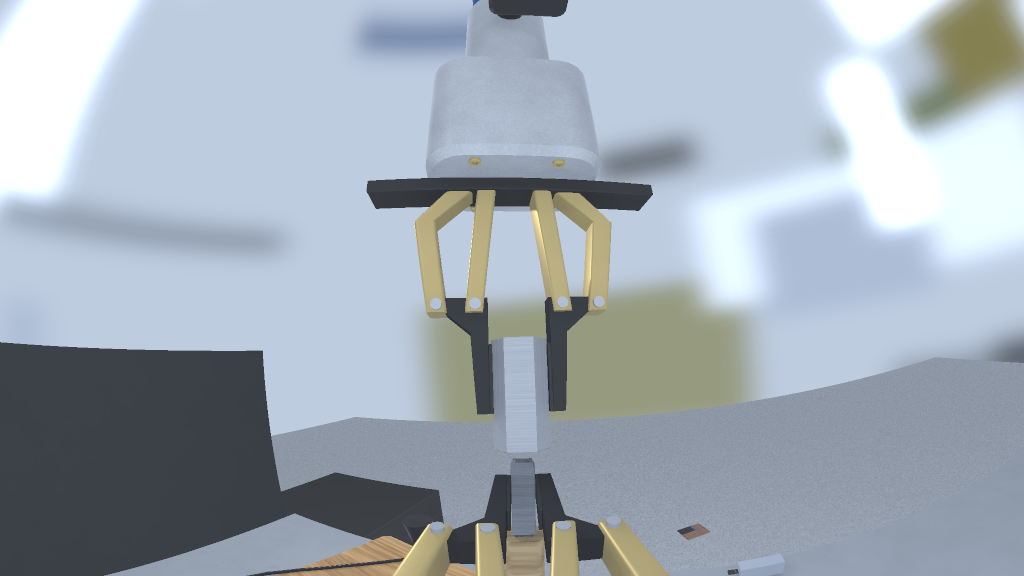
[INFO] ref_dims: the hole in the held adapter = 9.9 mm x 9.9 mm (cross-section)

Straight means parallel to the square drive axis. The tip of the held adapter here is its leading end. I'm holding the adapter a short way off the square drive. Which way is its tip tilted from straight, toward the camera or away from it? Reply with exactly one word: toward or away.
toward
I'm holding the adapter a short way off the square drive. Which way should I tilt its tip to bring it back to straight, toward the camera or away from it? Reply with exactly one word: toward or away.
away
